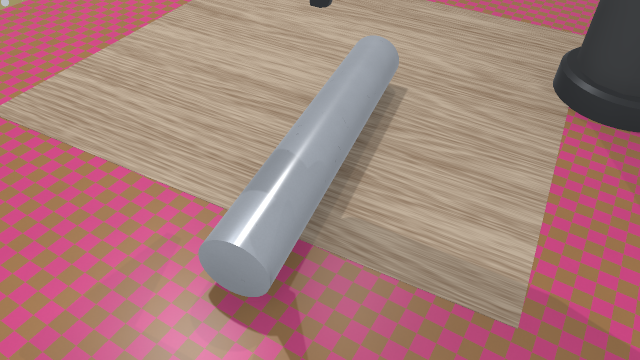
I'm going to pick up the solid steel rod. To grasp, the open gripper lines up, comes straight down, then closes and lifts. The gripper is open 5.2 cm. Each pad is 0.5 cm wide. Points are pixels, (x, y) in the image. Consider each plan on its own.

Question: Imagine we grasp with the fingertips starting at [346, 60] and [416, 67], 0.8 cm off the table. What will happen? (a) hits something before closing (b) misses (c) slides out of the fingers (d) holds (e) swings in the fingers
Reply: b

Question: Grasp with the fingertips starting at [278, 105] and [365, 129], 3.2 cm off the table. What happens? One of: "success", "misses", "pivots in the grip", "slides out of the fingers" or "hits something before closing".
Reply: slides out of the fingers

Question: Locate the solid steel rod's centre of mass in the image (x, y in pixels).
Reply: [322, 137]
